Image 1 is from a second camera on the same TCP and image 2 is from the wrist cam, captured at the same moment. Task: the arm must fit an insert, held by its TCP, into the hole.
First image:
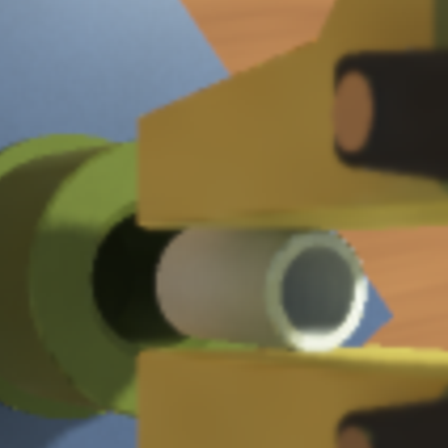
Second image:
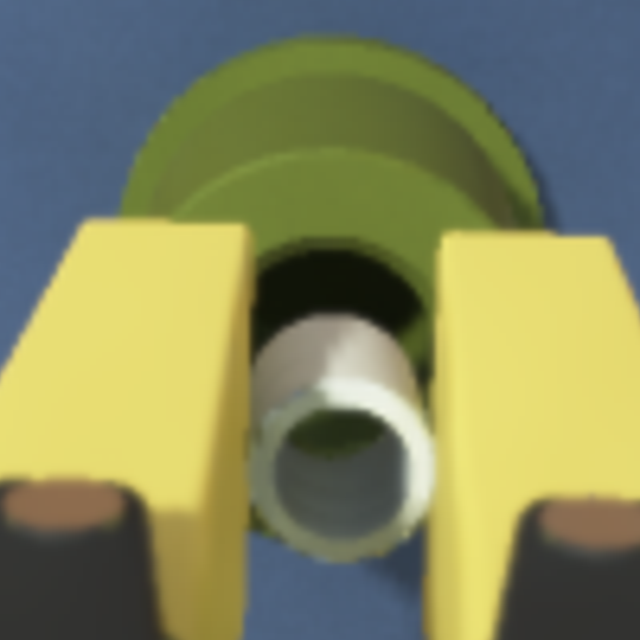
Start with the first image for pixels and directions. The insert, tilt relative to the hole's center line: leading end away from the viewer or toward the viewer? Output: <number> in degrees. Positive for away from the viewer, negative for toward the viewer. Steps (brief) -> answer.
If it were straight, the insert would be seen about 27° from end-on
It's seen about 34° from end-on
Its back end leans 34 - 27 = 7° away from the viewer, so its leading end points toward the viewer
Answer: -7
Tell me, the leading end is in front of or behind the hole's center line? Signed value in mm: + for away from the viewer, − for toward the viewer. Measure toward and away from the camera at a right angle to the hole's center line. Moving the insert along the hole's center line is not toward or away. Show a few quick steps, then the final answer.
The first image: leading end at (204, 281), hole at (162, 278)
The second image: leading end at (332, 398), hole at (329, 355)
Let g be the gap along the axis, d the offset away from the first image's camera, and s the offset downward in the first image
s ≈ 0.2 mm
In the first image it looks 3.8 mm out along the axis: 0.44 g + 0.9 d = 3.8
In the second image it looks 2.5 mm out along the axis: 0.33 g - 0.94 d + 0.05 s = 2.5
Solving: g = 8.2 mm, d = 0.2 mm
Answer: 0.2
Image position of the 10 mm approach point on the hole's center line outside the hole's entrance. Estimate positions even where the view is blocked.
(211, 280)
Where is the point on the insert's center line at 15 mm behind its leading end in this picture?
(308, 290)
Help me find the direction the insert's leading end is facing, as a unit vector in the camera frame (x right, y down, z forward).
[-0.52, -0.03, 0.85]
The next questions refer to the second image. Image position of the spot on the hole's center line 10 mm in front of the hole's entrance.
(328, 411)
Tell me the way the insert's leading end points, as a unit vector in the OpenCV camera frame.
[-0.04, -0.26, 0.96]
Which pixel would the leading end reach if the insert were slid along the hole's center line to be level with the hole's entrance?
(332, 353)
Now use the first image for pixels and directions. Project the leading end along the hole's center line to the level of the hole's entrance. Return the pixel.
(163, 280)
